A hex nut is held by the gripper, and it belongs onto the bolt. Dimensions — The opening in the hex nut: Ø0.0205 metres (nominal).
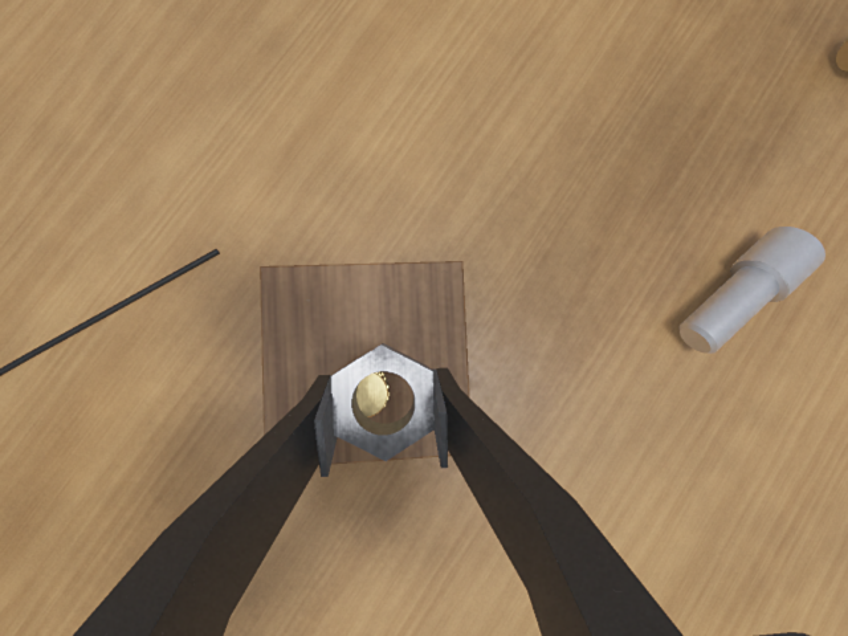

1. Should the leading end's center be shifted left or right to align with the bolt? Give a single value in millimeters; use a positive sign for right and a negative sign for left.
-8
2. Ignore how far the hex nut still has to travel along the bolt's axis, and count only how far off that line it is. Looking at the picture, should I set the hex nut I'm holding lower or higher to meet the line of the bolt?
lower
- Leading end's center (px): (385, 394)
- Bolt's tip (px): (364, 394)
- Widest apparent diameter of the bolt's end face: 46 px
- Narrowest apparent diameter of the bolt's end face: 45 px
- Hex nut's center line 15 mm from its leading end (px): (383, 402)
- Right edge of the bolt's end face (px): (386, 393)
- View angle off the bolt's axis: 7°
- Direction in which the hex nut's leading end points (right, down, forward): [-0.05, 0.02, 1.00]
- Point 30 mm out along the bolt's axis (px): (360, 404)
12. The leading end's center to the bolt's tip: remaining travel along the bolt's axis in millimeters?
Can't tell exactly when looking along the axis: about 14 to 33 mm. A side view would settle it.
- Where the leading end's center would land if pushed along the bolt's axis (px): (385, 389)
